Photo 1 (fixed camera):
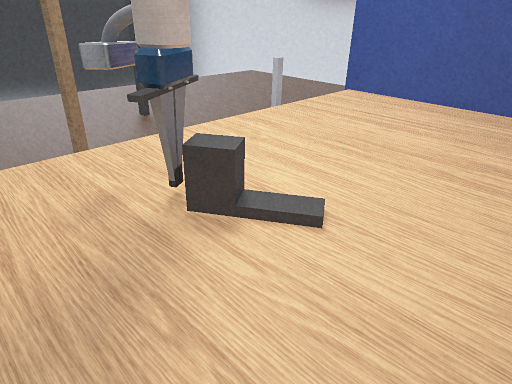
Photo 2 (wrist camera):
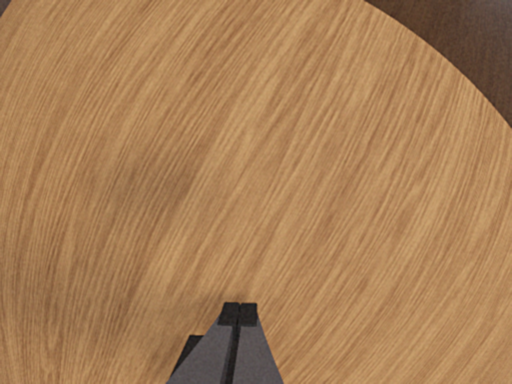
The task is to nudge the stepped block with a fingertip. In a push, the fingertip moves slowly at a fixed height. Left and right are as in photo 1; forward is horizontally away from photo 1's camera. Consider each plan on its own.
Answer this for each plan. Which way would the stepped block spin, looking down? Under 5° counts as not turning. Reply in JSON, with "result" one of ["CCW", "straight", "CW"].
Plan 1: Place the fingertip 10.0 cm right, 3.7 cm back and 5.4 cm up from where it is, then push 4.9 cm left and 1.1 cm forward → {"result": "straight"}
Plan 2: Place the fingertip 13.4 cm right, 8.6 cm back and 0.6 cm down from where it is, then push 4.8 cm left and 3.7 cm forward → {"result": "CCW"}
